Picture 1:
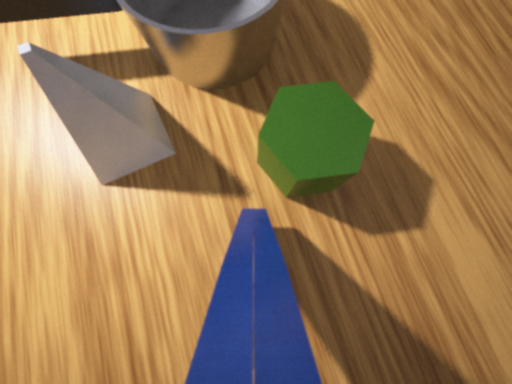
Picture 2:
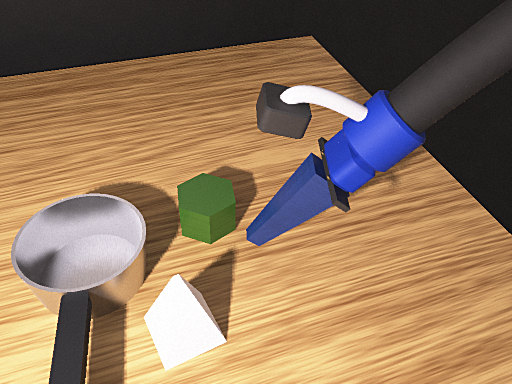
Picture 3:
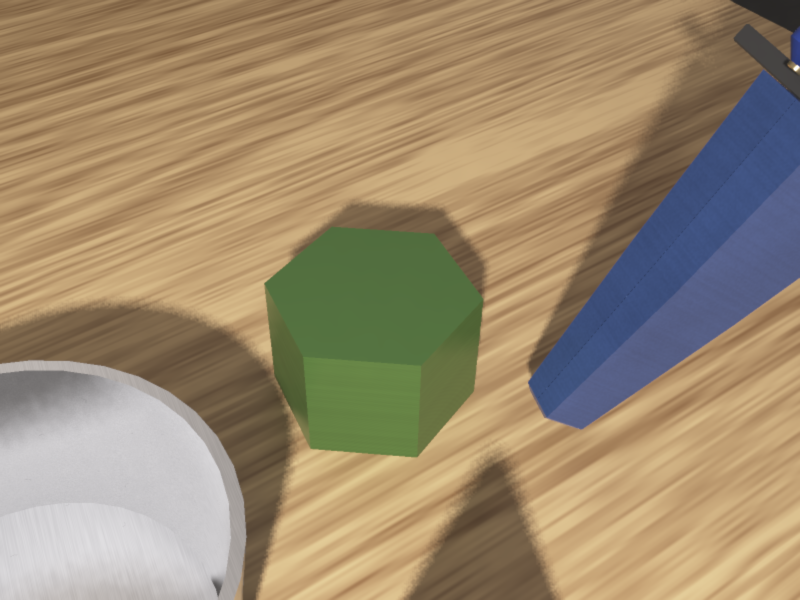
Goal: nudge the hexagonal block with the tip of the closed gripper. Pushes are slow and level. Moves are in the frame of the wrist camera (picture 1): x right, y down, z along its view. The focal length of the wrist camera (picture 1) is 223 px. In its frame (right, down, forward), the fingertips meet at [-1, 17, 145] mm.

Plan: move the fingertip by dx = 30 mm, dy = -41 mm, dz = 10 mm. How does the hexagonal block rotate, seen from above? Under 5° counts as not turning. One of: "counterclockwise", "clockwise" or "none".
none

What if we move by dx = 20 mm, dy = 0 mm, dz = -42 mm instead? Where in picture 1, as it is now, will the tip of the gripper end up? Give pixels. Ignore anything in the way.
[296, 229]

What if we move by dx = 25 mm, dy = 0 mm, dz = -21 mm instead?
[297, 223]
